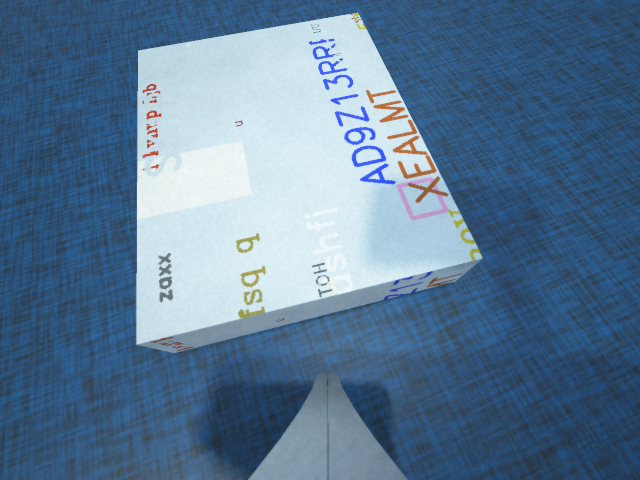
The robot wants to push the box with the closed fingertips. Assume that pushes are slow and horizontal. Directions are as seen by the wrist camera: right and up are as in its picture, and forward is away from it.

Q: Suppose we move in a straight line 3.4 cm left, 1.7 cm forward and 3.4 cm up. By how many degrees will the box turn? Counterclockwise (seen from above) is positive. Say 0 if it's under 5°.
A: -12

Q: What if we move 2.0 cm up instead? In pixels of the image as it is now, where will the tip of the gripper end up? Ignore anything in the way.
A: [327, 315]
